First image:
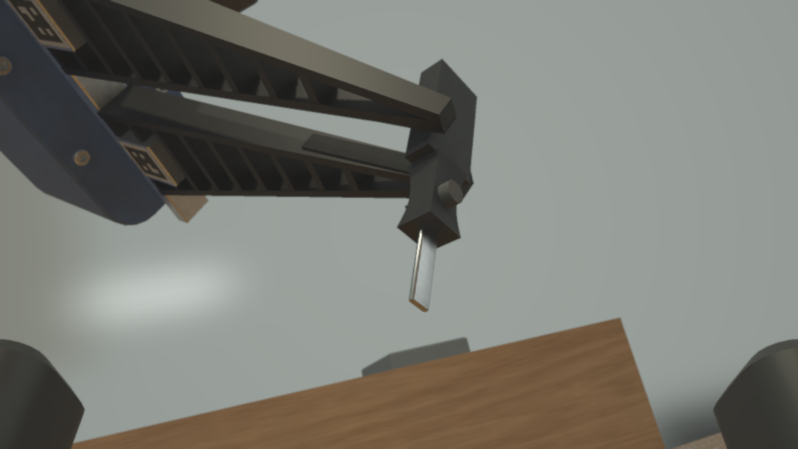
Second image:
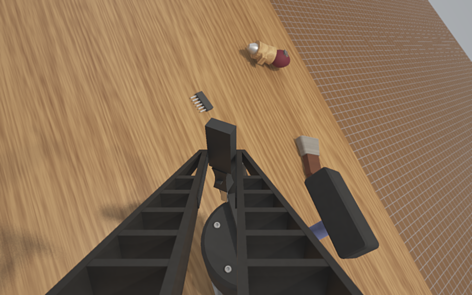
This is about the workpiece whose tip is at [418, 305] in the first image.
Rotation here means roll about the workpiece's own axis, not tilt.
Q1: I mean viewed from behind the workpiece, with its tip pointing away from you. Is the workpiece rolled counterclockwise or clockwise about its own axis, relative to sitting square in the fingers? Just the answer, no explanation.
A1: clockwise
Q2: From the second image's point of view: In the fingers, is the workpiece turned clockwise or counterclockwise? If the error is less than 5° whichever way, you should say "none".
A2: clockwise
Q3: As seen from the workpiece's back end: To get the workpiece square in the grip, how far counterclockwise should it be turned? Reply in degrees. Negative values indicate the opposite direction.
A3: +26
